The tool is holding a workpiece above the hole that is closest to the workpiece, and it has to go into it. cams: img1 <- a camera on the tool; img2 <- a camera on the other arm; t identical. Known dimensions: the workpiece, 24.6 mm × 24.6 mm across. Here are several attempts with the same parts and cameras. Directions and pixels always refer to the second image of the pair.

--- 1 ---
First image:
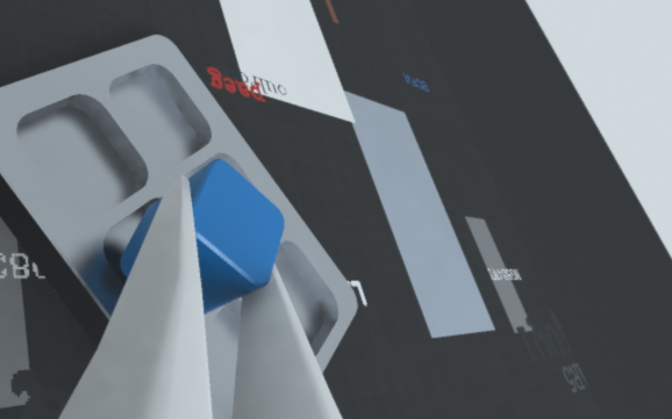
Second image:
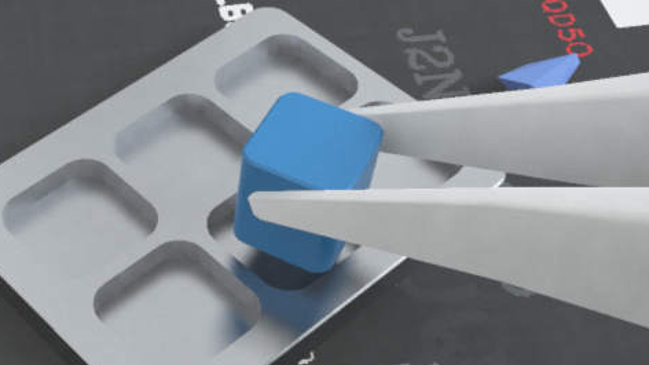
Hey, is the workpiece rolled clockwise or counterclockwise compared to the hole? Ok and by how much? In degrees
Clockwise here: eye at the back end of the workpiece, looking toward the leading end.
Counterclockwise, 19°
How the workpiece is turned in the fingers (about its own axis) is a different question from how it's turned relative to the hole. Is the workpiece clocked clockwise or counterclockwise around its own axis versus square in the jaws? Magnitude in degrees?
0°
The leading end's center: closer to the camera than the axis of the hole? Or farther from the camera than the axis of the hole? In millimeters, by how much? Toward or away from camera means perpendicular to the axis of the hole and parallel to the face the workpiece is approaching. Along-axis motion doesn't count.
Closer, 1.8 mm
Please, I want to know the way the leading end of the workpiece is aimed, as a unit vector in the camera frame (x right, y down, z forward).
[0.03, 0.58, 0.81]

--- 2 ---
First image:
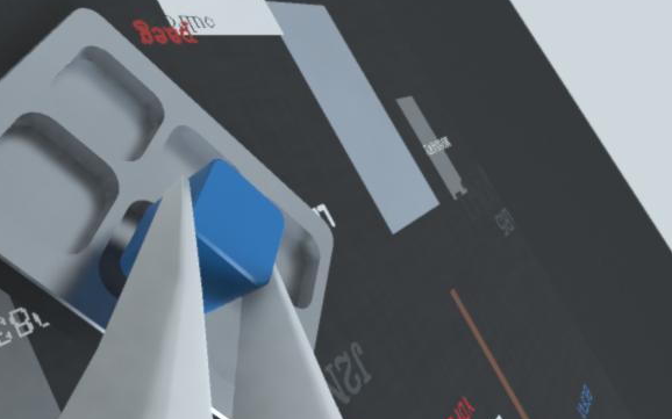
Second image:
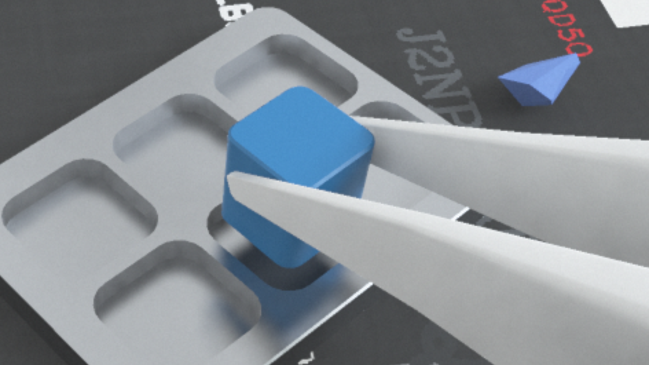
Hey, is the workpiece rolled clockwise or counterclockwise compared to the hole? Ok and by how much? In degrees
0°
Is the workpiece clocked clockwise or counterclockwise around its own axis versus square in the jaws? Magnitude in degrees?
0°
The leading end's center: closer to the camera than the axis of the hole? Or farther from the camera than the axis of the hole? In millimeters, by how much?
0.0 mm
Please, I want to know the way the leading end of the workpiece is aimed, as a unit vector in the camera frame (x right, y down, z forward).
[0.03, 0.58, 0.81]

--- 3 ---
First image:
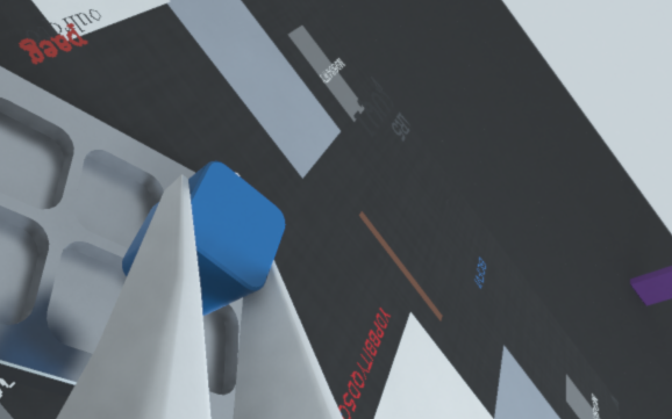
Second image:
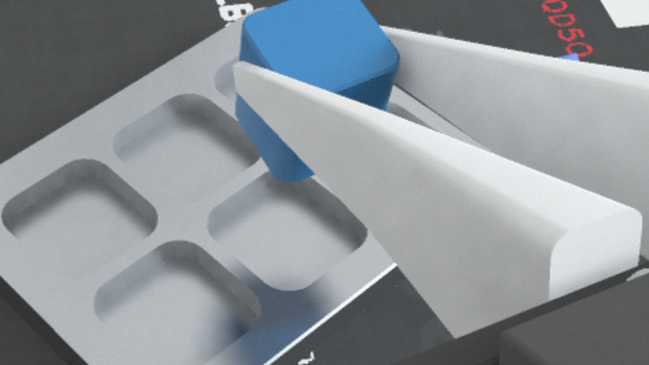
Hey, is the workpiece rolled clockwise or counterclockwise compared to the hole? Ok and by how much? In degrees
Clockwise, 17°
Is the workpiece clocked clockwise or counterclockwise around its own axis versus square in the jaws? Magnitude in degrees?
0°
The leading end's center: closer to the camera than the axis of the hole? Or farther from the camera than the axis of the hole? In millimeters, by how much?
Farther, 2.5 mm
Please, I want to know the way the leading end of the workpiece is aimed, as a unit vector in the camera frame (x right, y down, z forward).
[0.05, 0.48, 0.88]

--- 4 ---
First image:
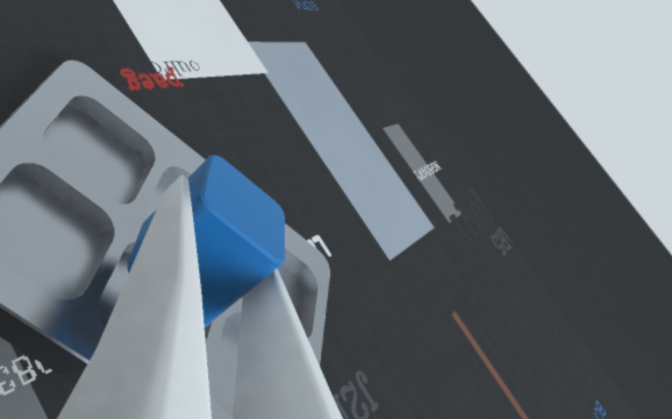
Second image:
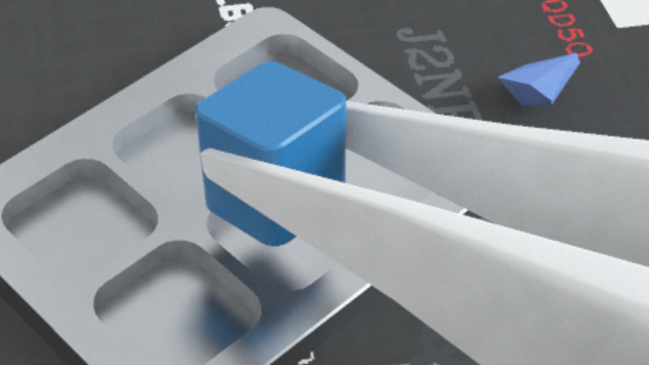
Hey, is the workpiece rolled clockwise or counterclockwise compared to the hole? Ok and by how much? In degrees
0°
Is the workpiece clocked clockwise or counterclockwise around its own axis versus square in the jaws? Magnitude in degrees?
Clockwise, 1°
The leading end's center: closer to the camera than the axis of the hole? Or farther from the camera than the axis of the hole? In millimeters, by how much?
Closer, 4.0 mm
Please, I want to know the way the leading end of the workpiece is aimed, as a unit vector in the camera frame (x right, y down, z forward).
[0.16, 0.70, 0.70]

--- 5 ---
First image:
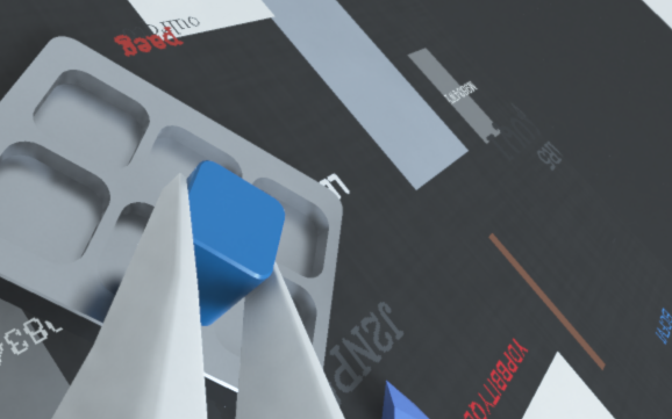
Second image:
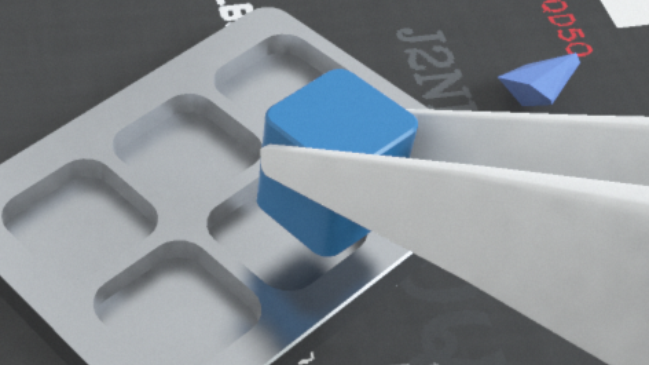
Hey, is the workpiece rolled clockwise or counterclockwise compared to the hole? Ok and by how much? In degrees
Clockwise, 2°
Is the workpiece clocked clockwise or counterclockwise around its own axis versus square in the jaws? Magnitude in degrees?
Counterclockwise, 2°
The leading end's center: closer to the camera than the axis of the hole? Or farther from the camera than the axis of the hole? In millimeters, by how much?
Closer, 1.3 mm
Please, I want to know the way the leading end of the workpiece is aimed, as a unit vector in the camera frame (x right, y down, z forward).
[0.04, 0.60, 0.80]
